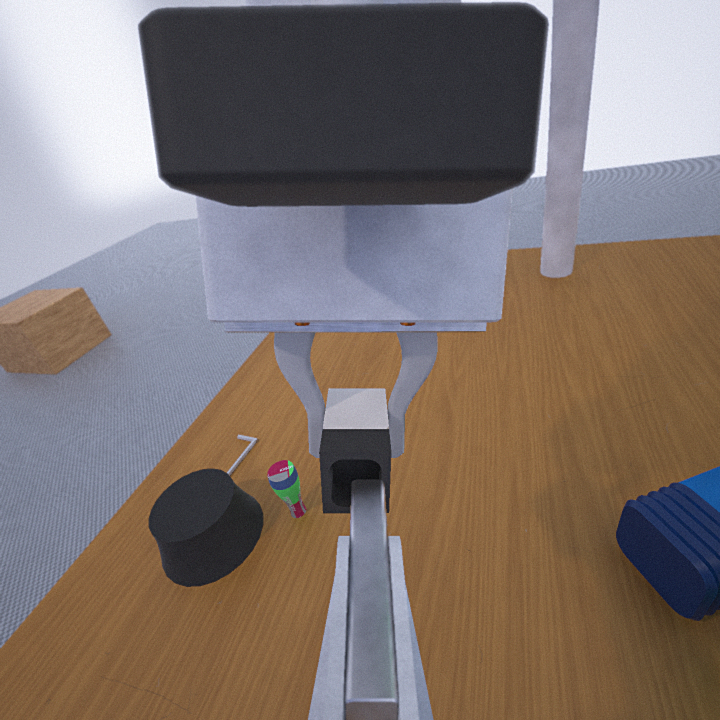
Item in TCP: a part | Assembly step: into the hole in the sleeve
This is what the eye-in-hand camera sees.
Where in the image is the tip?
[367, 495]

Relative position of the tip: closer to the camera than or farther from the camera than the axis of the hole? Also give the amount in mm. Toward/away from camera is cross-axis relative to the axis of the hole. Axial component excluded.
farther, 5.0 mm

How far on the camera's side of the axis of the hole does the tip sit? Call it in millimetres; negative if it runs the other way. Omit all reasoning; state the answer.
-5.0

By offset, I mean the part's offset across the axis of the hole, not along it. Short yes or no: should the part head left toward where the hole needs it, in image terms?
Yes

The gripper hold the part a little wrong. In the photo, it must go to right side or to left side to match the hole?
Left side

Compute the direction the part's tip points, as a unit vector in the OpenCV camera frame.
[0.00, -0.44, 0.90]

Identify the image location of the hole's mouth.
[355, 484]

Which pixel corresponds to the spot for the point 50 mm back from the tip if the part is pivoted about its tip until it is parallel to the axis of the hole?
[370, 655]

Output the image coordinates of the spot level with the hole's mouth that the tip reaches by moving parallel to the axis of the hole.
[367, 495]

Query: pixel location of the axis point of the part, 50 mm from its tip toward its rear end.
[370, 655]

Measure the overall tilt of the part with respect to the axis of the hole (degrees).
0°
